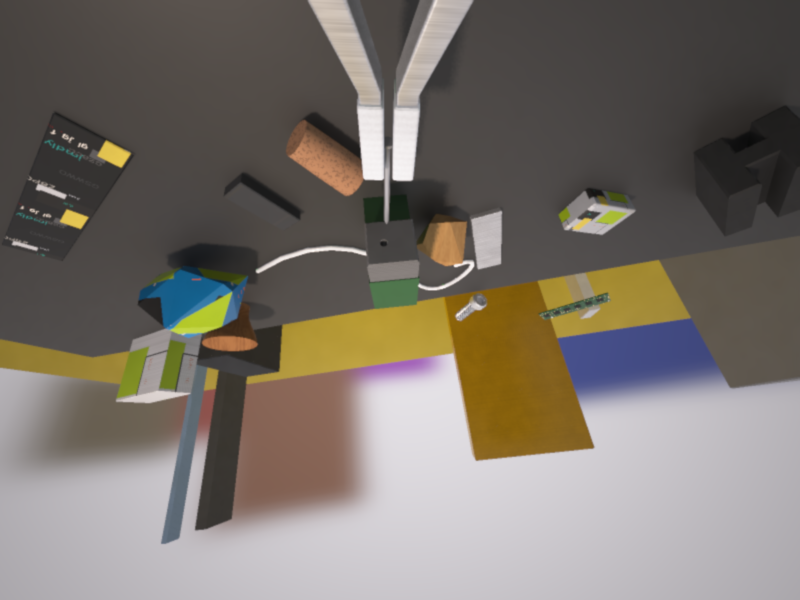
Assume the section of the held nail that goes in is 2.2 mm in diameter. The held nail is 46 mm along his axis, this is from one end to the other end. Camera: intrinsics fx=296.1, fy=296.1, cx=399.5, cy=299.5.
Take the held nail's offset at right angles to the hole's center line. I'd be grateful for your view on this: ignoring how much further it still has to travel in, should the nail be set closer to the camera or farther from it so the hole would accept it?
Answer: farther
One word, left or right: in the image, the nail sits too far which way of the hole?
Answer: right
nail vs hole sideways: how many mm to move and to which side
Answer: 2.3 mm, left
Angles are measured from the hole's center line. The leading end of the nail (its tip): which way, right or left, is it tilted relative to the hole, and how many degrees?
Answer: Left, 3°
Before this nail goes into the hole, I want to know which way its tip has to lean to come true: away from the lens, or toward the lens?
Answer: Toward the lens
